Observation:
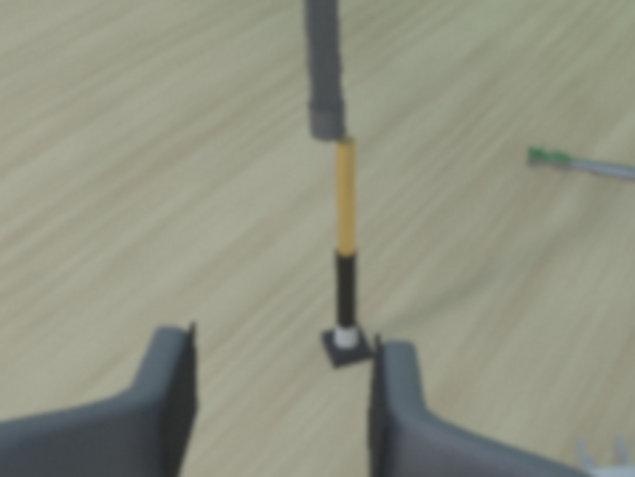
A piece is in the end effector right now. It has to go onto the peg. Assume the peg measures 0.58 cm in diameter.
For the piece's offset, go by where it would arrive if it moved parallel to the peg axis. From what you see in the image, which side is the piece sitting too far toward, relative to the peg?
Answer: The left

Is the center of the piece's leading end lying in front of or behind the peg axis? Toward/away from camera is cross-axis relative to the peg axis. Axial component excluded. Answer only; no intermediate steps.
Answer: behind

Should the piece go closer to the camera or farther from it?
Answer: Closer
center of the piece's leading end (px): (328, 132)
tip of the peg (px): (345, 139)
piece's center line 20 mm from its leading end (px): (324, 71)
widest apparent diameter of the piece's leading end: 37 px
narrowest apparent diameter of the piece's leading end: 19 px
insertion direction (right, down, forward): [0.02, 0.75, 0.66]
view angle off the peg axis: 57.3 degrees
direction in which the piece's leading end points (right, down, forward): [0.05, 0.76, 0.65]

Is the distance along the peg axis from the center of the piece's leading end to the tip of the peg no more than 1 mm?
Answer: yes
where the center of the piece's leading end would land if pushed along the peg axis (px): (328, 134)
